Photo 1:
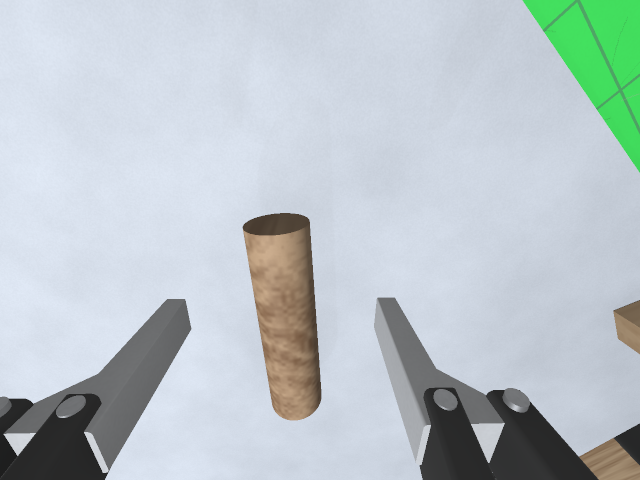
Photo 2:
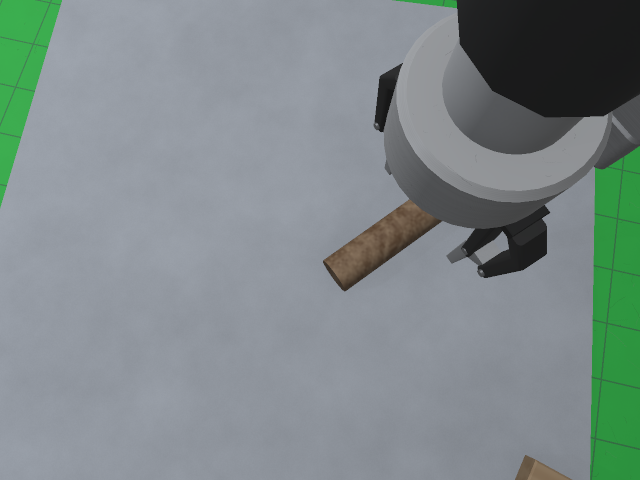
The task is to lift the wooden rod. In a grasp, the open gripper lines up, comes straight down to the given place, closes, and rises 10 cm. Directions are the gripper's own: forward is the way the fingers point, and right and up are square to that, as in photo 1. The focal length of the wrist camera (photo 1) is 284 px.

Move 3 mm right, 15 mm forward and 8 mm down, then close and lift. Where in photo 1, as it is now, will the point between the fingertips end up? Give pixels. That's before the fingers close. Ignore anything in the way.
(293, 306)

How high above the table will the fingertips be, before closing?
23 mm

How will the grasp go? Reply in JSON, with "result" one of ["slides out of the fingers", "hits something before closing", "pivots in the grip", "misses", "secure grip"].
{"result": "slides out of the fingers"}

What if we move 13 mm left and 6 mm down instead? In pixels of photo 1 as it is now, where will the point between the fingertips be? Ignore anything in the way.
(246, 327)
